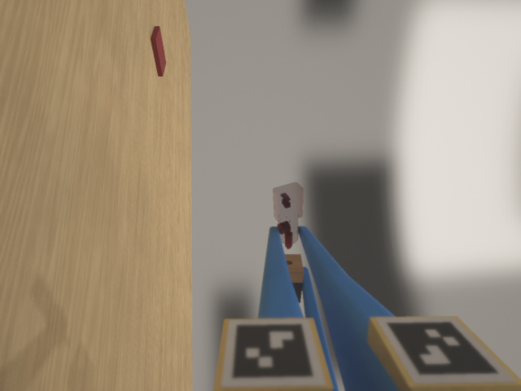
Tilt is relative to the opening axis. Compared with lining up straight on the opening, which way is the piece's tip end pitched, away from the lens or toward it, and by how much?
Away from the lens, 3°

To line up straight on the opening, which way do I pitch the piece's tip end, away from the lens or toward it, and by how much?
Toward the lens, 3°

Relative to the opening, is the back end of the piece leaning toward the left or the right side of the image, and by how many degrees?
Toward the left side, 4 degrees

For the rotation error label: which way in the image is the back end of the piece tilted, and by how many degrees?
Left, 4°

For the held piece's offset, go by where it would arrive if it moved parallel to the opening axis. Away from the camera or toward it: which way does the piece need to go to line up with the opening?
toward
